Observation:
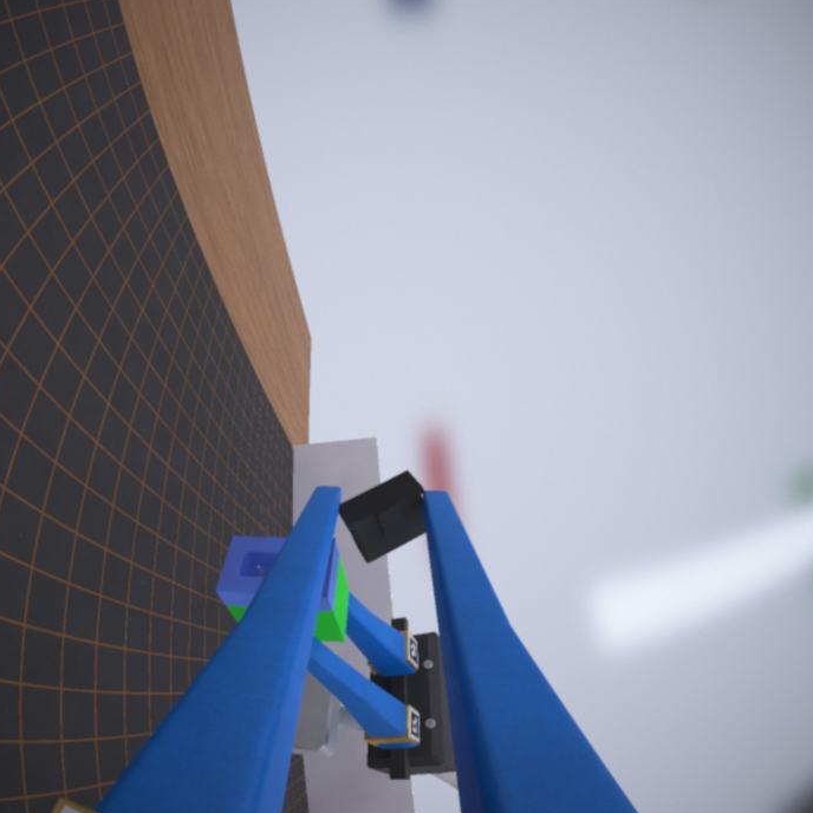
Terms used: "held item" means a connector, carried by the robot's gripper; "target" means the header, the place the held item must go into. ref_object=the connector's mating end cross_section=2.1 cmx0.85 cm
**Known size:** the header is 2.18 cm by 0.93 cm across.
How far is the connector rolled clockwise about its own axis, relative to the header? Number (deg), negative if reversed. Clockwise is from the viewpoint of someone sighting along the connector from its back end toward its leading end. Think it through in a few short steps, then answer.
Across its leading end, its midline runs from [361, 554] to [424, 521]
Matched to the header, that would run from [358, 542] to [428, 533]
So it's rolled about 27° counterclockwise
Final answer: -27

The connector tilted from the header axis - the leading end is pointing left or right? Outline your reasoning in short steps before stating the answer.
Leading end at [393, 538]
10 mm back along its center line: [385, 516]
If it were straight, that would be at [390, 516]
The difference has a component of 5.0 px left
At about 3.57 px/mm, that's 5.0 / 3.57 = 1.4 mm
Its back end leans asin(1.4 / 10) = 8° that way, so its leading end points right
Final answer: Right

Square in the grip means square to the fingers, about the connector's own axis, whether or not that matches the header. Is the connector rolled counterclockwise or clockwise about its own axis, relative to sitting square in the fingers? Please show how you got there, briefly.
Across its leading end, its midline runs from [361, 554] to [424, 521]
Square in the fingers, that would run from [358, 542] to [428, 533]
So it's rolled about 27° counterclockwise
Final answer: Counterclockwise

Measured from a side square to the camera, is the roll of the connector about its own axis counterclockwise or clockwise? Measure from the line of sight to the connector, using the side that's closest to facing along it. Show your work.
Across its leading end, its midline runs from [361, 554] to [424, 521]
Square to the camera, that would run from [359, 549] to [426, 526]
So it's rolled about 12° counterclockwise
Final answer: Counterclockwise
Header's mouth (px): [275, 564]
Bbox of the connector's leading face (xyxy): [356, 513, 431, 564]
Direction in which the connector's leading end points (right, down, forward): [0.21, 0.82, 0.54]
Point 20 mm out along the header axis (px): [256, 521]
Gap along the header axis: 2.1 mm
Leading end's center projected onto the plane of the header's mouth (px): [393, 542]
